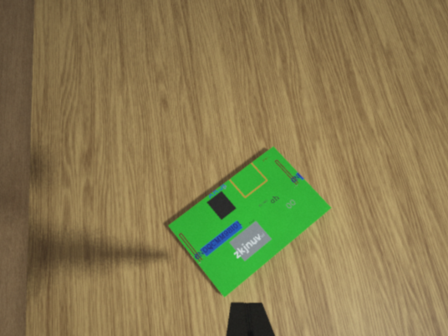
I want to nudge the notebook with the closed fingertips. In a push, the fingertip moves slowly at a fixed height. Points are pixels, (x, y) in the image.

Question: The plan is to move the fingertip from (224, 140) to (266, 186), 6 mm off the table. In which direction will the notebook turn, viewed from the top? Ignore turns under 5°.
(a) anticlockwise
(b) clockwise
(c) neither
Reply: b
